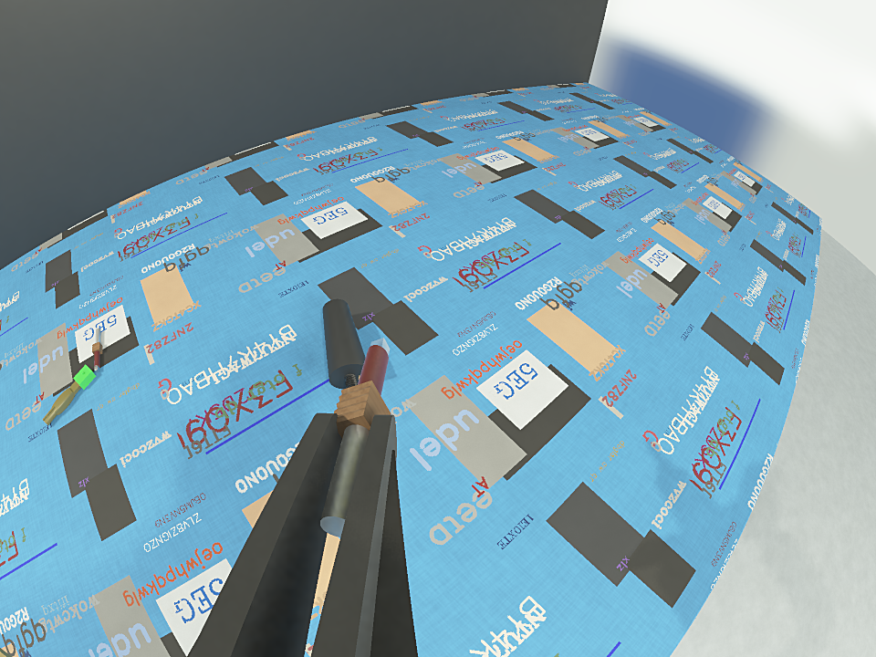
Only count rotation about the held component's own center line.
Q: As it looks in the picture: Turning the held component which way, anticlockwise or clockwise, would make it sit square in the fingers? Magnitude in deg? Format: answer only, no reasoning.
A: 21.5° clockwise

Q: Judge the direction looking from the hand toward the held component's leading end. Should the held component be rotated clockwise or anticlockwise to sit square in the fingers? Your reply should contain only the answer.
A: clockwise

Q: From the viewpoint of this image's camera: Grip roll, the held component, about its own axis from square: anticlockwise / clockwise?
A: anticlockwise
